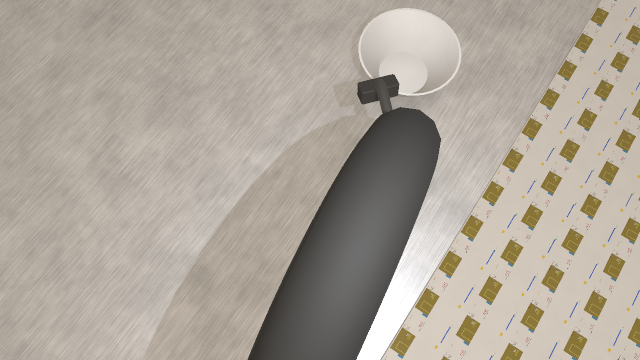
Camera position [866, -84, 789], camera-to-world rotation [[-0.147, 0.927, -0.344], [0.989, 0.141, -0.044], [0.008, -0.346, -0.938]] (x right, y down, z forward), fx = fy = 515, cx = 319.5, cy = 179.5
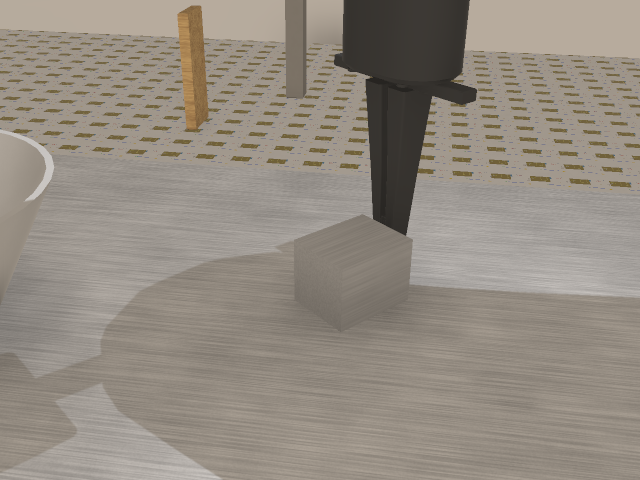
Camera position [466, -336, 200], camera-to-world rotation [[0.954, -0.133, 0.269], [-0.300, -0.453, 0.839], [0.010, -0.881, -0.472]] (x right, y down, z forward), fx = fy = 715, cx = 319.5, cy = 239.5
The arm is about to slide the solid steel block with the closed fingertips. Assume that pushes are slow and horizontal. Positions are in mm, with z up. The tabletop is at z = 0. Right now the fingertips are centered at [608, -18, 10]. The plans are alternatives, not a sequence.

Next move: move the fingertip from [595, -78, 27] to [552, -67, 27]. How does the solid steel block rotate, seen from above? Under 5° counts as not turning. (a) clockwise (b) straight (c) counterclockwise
a

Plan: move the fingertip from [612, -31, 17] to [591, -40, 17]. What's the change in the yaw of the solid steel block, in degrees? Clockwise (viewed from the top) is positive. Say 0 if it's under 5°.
0

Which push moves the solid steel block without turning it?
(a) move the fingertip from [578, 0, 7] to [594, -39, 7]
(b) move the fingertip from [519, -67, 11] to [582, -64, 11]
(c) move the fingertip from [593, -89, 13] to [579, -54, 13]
(c)

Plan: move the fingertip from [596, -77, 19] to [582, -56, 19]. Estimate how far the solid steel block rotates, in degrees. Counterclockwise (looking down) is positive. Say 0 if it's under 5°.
0

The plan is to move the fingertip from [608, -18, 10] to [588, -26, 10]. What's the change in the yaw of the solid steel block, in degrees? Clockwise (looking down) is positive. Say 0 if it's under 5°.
-7

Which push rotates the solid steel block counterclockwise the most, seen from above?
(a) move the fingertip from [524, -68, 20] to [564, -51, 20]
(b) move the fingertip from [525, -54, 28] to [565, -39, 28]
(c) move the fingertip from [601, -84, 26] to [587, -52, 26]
(c)
